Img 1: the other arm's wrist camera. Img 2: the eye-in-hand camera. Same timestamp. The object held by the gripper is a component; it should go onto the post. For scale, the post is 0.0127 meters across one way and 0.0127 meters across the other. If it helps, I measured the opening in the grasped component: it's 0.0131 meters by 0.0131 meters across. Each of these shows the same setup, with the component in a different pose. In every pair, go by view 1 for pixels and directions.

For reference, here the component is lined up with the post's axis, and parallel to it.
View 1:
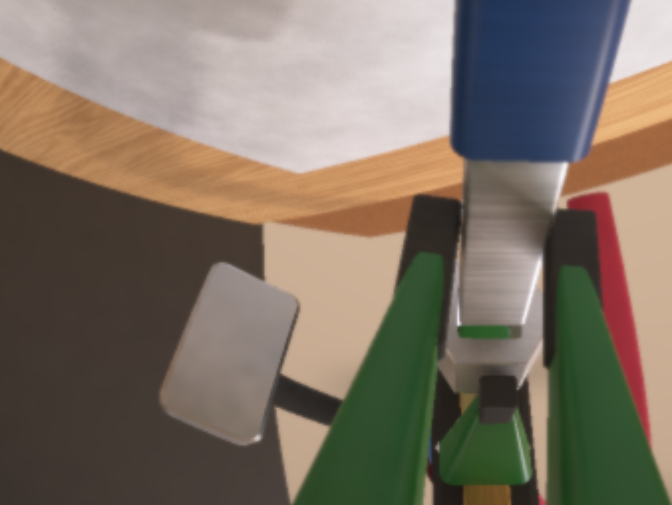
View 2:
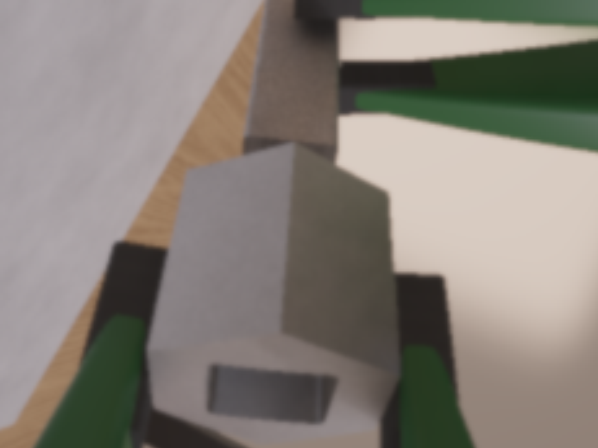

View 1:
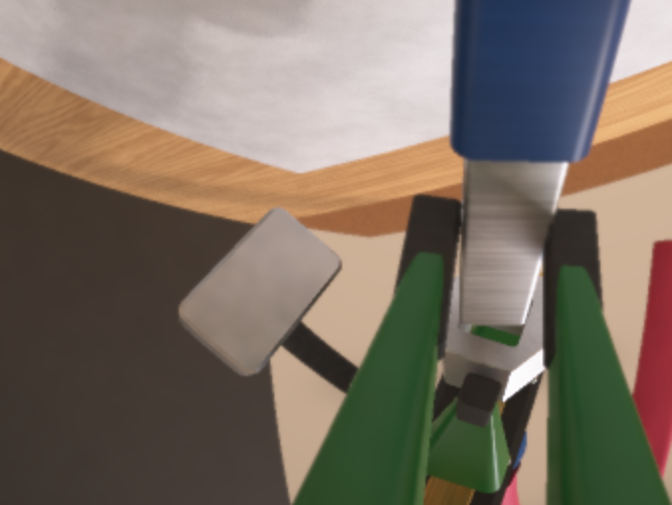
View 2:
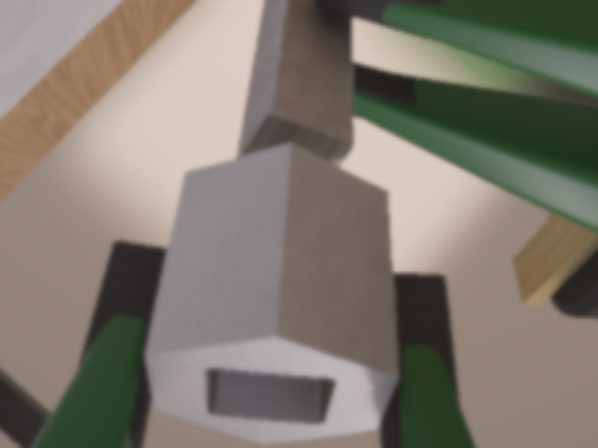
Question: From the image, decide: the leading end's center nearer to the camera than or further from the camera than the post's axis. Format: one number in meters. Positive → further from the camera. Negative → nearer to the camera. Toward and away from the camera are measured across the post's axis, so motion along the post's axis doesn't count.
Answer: 0.000

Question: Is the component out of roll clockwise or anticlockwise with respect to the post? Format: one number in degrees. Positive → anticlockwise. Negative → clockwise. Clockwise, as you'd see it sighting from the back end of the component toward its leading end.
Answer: 21
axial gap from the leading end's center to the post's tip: 0.009 m

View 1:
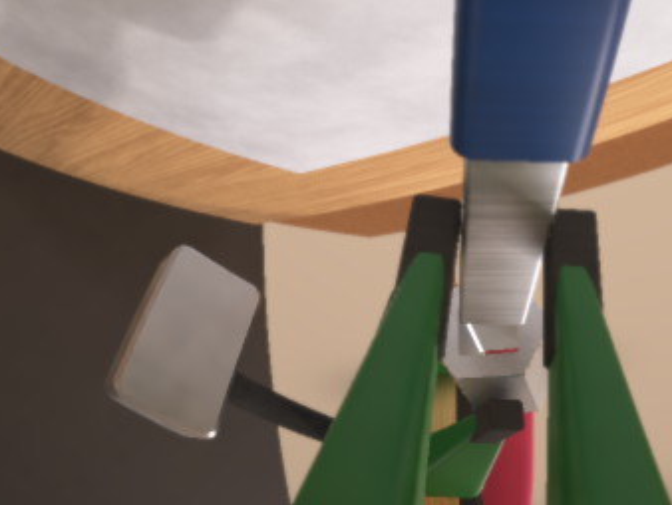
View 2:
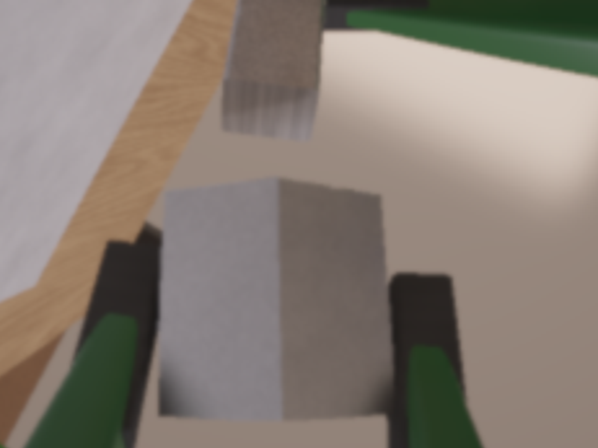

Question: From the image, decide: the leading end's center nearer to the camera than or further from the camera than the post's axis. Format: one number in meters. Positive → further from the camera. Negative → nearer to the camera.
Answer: -0.002

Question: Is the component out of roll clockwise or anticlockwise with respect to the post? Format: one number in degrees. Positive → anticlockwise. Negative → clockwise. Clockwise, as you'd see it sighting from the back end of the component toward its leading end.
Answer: 0
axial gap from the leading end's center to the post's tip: 0.015 m
